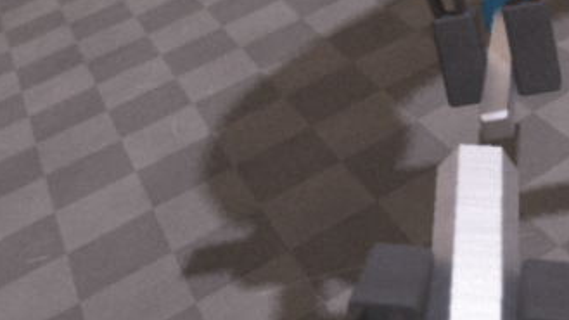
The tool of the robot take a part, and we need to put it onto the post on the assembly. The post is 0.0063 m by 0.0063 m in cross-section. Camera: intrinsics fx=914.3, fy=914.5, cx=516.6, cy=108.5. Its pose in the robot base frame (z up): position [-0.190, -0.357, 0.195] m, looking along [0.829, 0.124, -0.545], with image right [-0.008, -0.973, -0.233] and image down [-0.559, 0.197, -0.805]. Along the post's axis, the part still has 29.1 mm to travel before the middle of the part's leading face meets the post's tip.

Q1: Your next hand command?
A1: Swing the part's back end 4 degrees to the left and 17 degrees nearer to the camera, pivoting on its leading end. Roll it 17 degrees anticlockwise, as seen from its back end. Move the part 2.4 mm to the right and 7.9 mm further from the camera. Then slide it straight on.
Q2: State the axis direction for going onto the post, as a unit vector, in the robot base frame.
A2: [0.99, -0.01, -0.11]
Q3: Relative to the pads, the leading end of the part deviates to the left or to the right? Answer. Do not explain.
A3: left
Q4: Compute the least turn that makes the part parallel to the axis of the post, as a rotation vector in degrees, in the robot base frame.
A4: [0, 18, 2]
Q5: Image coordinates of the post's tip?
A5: (496,128)
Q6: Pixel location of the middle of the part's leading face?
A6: (478,168)
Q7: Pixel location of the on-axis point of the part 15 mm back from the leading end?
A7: (476,237)
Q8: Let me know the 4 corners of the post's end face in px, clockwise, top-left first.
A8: (481,119), (505,115), (511,137), (486,141)
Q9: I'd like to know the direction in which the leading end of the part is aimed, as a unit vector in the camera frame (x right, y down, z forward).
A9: [-0.01, -0.71, 0.70]
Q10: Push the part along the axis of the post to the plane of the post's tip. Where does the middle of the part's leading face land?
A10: (488,93)
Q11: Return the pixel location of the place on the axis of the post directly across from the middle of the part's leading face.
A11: (487,207)
